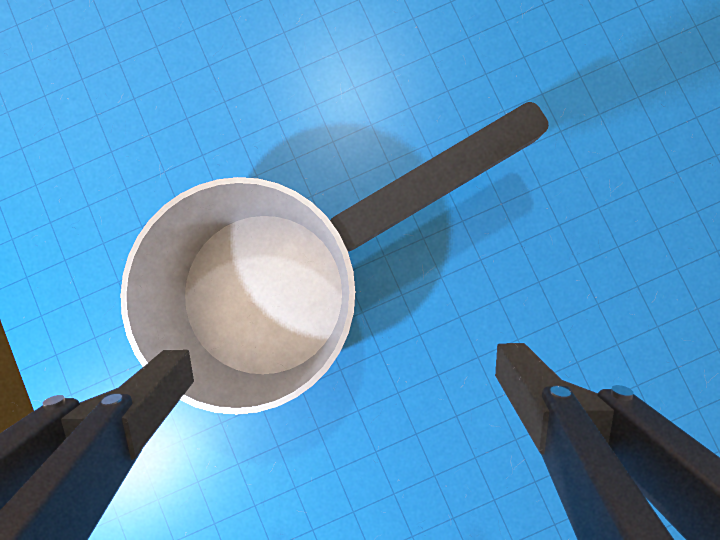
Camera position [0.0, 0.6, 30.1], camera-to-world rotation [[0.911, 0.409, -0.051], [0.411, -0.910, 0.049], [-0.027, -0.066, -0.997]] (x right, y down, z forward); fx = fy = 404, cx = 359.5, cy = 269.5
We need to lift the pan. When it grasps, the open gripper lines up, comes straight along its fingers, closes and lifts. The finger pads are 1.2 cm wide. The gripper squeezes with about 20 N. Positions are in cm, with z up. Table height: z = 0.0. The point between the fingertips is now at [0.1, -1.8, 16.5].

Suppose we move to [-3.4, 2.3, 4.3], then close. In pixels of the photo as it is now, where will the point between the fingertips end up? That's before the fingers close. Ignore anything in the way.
[332, 251]

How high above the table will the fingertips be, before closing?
4.3 cm

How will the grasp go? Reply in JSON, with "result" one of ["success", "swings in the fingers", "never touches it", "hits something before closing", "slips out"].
{"result": "swings in the fingers"}
